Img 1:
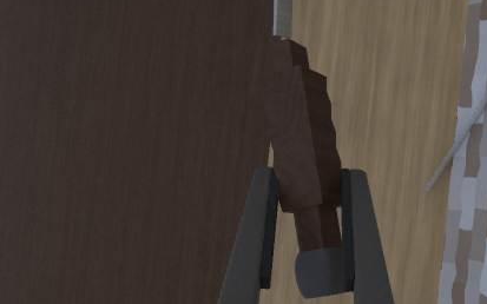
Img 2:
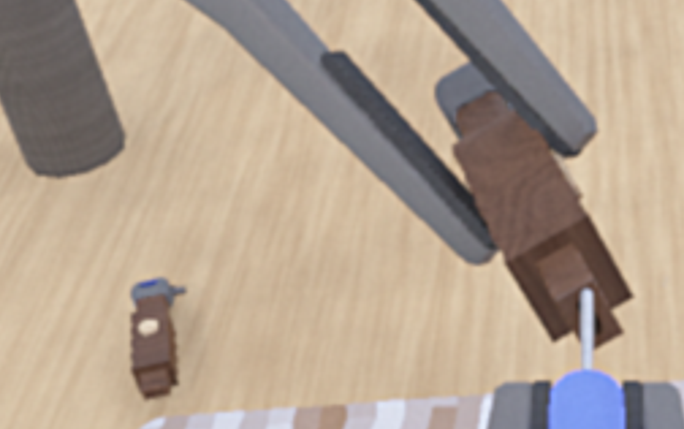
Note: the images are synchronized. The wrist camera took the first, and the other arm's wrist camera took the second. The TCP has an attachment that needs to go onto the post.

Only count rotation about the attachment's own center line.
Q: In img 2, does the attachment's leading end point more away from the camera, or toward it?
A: toward

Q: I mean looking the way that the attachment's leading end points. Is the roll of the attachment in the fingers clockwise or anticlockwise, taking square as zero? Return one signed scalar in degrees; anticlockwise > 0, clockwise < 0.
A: +29
